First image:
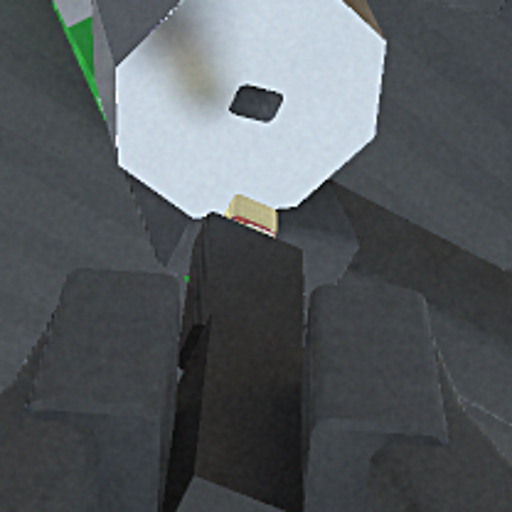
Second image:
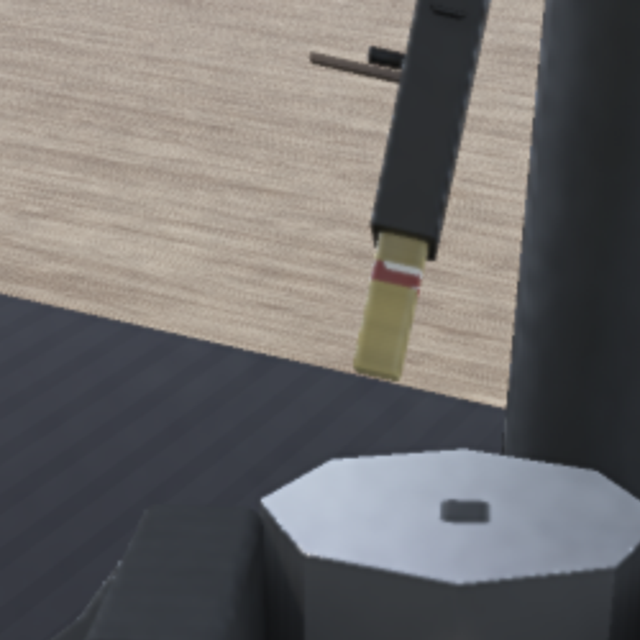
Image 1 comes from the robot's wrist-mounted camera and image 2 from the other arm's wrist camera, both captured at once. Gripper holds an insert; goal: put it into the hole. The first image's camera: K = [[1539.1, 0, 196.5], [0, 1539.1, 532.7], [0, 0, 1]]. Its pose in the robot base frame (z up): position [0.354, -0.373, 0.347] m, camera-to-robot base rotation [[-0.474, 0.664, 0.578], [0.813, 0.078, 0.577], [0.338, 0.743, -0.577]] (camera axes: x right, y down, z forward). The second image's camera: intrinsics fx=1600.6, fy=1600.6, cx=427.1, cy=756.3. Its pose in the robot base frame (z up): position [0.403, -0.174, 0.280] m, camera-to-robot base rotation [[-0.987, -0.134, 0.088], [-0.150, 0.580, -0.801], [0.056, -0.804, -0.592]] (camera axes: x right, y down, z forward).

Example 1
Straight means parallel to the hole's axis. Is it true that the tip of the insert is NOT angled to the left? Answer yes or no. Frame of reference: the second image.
no
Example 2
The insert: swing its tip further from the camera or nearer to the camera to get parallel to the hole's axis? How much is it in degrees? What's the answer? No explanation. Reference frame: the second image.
19.7 degrees further
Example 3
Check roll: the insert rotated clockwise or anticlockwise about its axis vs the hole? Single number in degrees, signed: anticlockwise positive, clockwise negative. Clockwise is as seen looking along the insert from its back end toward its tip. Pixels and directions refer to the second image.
-0.8
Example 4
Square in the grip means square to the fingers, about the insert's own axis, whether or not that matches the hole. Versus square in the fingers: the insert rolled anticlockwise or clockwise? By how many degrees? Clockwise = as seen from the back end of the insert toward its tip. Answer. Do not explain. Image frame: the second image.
20.3 degrees clockwise
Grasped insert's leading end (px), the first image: (250, 214)
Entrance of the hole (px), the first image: (256, 103)
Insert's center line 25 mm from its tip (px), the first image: (243, 320)
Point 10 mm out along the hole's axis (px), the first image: (278, 161)
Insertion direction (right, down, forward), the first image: [-0.20, -0.75, 0.63]
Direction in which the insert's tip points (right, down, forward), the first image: [0.05, -0.55, 0.84]
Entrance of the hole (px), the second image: (465, 511)
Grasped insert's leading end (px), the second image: (376, 374)
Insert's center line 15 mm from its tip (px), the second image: (421, 160)
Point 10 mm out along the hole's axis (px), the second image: (471, 377)
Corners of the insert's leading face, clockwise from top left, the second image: (351, 365), (398, 376), (400, 382), (354, 372)
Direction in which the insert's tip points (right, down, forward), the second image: [-0.21, 0.97, 0.14]
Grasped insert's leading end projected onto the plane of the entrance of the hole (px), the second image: (373, 507)
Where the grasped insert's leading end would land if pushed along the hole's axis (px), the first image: (230, 156)
